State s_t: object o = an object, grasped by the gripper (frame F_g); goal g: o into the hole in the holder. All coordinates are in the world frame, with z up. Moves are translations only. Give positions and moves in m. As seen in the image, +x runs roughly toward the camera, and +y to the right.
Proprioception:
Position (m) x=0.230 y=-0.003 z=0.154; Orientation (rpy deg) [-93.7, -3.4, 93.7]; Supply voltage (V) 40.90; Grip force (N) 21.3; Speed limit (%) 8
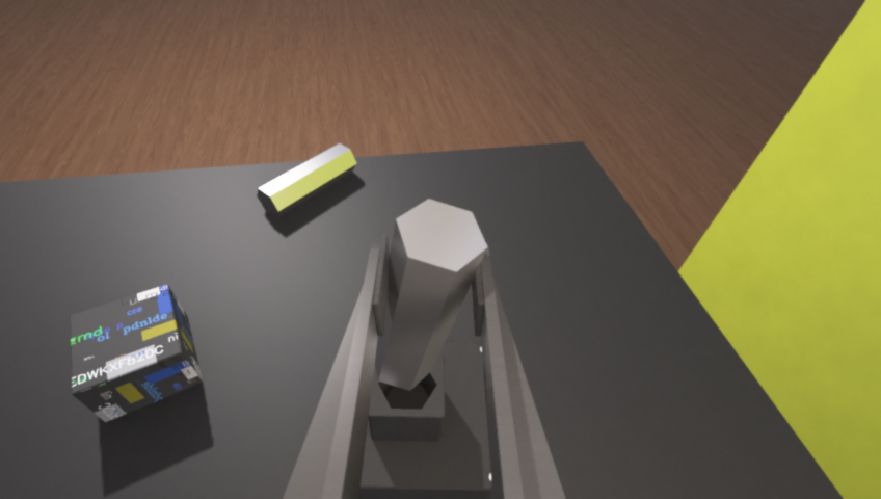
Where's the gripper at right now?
x=0.230 y=-0.003 z=0.154
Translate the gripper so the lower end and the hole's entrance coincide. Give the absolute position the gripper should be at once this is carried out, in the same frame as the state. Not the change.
x=0.227 y=-0.001 z=0.124
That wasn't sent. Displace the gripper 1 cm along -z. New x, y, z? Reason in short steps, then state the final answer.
Now at x=0.230 y=-0.003 z=0.154
Move by x=0.000 y=0.000 z=-0.010
x: 0.230 + 0.000 = 0.230
y: -0.003 + 0.000 = -0.003
z: 0.154 - 0.010 = 0.144
Answer: x=0.230 y=-0.003 z=0.144
